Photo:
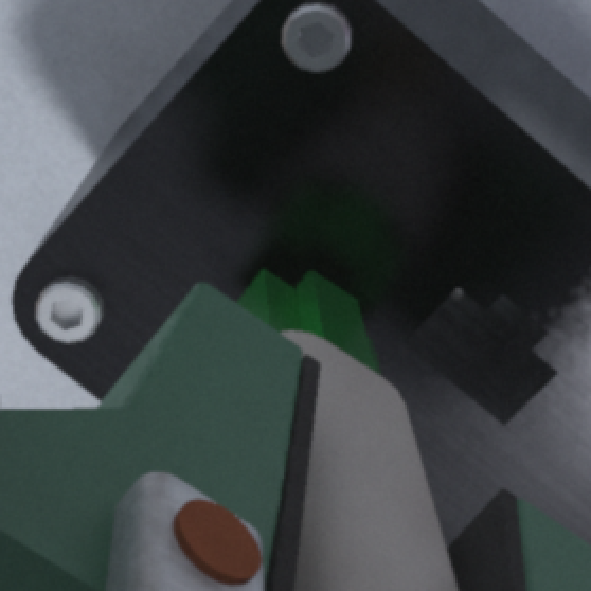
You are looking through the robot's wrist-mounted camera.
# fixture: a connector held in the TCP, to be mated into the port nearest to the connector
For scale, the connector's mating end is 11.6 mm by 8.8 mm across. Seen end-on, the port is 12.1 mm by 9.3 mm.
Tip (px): [295, 333]
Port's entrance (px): [481, 357]
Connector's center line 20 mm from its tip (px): [312, 447]
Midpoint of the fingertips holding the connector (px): [319, 530]
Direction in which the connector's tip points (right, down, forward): [-0.14, -0.26, 0.96]
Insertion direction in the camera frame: [0.01, -0.27, 0.96]
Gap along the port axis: 3.8 mm
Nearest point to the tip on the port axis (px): [482, 377]
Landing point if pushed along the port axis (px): [299, 314]

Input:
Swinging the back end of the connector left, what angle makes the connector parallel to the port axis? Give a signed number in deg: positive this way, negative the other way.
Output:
9

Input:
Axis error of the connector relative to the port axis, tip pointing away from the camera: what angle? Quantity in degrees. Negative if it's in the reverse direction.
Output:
1

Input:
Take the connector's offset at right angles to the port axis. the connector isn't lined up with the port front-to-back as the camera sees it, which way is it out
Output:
forward, toward the camera

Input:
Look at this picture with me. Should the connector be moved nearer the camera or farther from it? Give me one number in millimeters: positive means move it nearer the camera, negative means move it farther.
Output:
-2.9 mm

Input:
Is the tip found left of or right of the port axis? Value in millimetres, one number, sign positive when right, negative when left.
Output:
-16.3

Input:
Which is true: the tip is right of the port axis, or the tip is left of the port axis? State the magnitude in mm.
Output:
16.3 mm left

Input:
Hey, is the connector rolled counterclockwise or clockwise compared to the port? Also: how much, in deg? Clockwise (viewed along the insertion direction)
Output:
4° counterclockwise

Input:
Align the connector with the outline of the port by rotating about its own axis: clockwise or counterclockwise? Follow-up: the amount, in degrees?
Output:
4° clockwise
